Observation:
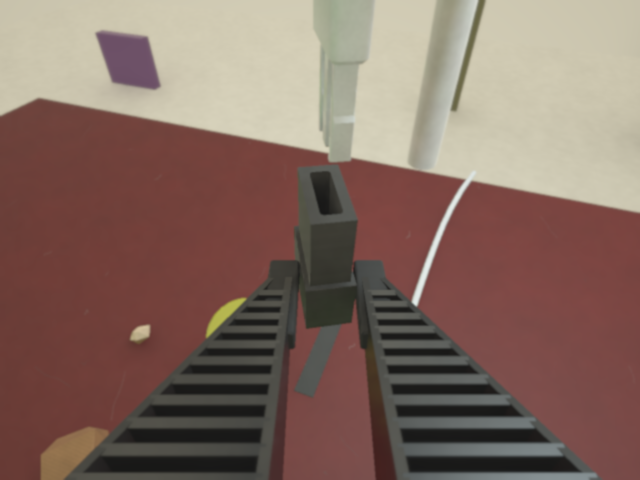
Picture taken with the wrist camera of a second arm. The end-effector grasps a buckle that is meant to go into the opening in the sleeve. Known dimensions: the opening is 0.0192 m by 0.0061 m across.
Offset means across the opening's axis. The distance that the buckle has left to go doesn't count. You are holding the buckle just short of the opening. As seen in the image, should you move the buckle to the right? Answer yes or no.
No
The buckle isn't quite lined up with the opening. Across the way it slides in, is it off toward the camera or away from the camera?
away
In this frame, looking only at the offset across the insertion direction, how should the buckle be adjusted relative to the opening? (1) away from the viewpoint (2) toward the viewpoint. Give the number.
2
